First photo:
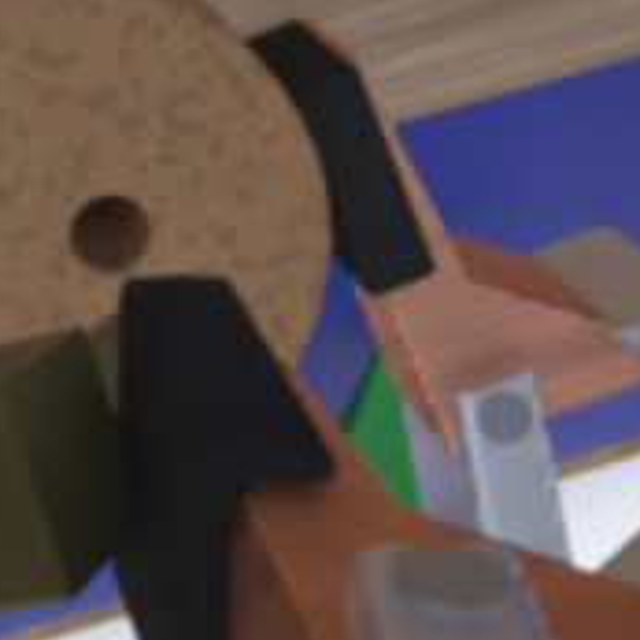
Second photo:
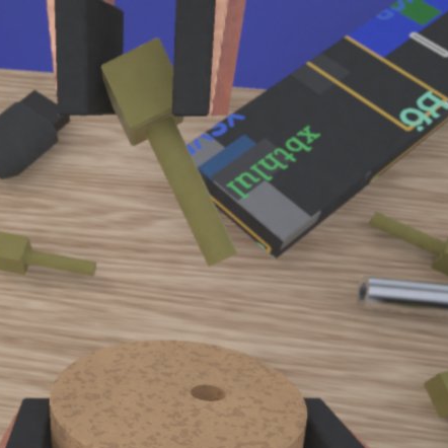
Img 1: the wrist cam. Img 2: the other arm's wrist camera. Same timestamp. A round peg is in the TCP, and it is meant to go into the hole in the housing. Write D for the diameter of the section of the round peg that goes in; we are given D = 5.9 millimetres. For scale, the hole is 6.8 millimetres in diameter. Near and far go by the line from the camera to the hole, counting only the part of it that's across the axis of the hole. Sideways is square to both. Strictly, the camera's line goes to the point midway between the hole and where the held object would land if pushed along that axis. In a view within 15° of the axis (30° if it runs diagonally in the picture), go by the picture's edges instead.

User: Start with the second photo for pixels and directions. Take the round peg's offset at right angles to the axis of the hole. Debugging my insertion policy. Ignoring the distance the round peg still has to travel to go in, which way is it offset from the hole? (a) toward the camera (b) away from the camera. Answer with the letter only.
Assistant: b

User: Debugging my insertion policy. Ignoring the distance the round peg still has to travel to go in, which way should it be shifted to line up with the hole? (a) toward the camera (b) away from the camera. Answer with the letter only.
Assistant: a

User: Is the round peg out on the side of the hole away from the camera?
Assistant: Yes

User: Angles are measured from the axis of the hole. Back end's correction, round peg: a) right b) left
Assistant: a

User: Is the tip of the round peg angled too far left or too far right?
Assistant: Too far right

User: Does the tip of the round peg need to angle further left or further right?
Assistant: Further left

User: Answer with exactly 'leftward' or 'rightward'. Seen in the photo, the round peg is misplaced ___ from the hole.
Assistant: rightward

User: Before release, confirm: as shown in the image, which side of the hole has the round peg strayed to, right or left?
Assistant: Right

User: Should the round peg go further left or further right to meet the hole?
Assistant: left

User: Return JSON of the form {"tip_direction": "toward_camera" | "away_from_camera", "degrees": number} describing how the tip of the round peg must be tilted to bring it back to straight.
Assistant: {"tip_direction": "away_from_camera", "degrees": 15}

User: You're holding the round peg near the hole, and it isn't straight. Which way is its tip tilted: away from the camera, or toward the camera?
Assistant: toward

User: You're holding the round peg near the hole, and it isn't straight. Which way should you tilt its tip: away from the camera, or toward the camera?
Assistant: away
